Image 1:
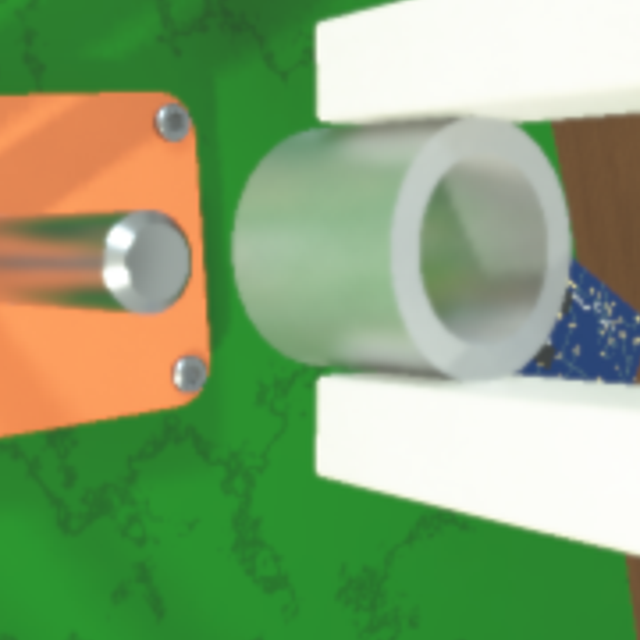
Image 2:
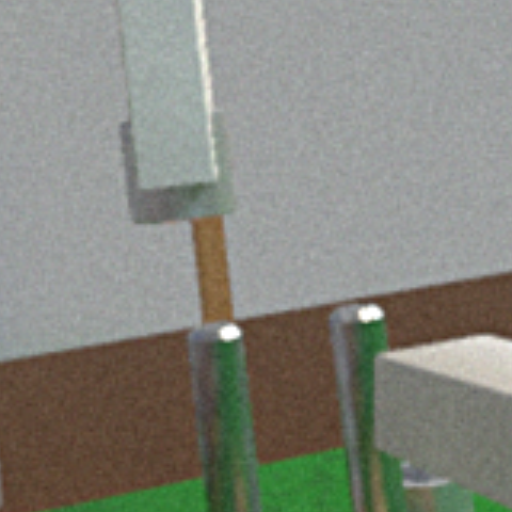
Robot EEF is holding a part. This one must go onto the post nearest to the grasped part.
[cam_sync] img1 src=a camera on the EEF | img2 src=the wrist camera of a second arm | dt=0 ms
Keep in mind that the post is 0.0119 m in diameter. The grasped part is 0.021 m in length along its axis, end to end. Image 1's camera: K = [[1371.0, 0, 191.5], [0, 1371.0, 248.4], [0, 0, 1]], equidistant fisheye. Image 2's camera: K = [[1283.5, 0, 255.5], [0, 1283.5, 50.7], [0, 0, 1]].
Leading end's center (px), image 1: (324, 247)
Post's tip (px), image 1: (157, 262)
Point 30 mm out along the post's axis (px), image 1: (335, 264)
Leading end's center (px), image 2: (184, 215)
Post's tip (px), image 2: (213, 326)
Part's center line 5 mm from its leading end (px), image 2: (182, 191)
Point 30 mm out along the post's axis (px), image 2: (197, 186)
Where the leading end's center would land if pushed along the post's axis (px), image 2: (197, 330)
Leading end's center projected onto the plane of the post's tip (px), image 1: (182, 247)
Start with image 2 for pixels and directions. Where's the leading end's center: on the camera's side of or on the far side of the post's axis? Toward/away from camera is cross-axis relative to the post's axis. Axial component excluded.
Camera's side
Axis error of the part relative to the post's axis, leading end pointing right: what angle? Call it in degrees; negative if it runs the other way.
0
